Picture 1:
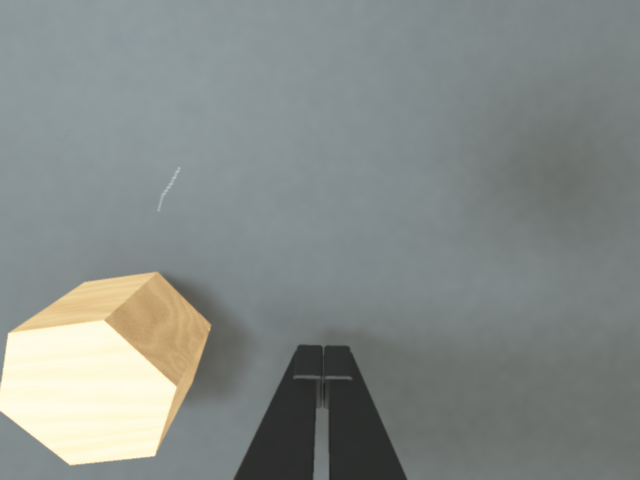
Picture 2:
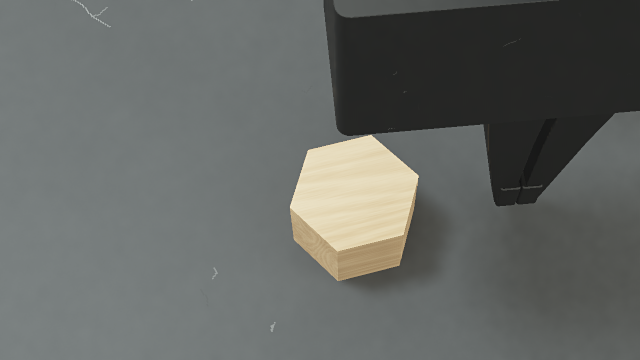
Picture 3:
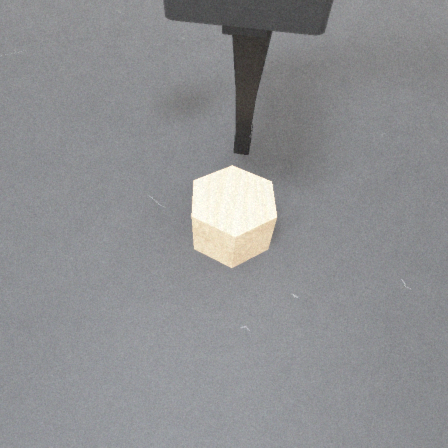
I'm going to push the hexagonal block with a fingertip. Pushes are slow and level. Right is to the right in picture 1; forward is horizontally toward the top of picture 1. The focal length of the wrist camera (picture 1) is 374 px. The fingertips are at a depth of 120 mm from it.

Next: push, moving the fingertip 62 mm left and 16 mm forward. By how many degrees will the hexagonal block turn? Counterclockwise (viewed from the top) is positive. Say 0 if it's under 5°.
39

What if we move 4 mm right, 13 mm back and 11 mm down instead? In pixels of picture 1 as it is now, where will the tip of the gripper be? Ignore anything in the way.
(334, 372)
